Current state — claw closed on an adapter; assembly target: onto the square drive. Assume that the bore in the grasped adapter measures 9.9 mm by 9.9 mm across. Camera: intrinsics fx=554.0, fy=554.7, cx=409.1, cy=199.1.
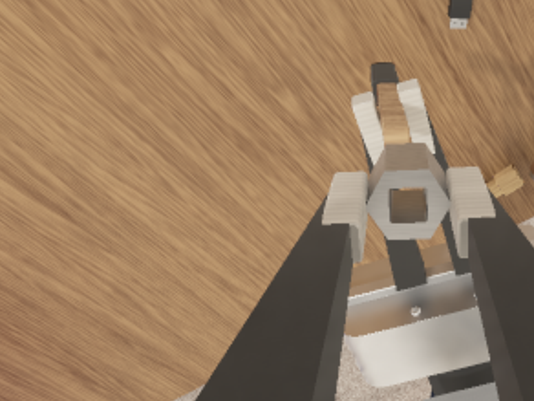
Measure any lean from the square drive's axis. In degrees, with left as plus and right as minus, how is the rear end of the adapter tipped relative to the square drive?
+3.7°
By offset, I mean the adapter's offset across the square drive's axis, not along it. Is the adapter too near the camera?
Yes
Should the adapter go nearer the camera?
No
